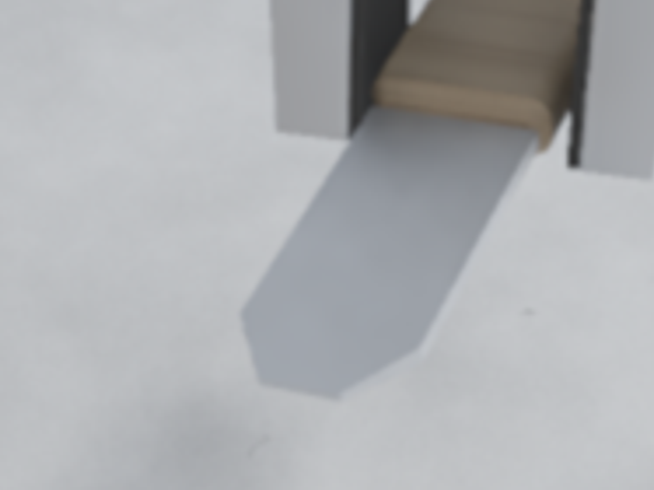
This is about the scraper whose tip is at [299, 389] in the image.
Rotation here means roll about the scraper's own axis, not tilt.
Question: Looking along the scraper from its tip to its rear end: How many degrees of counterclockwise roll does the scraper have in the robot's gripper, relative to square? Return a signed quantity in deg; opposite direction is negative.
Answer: 4

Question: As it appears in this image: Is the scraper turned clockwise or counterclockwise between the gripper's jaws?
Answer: counterclockwise
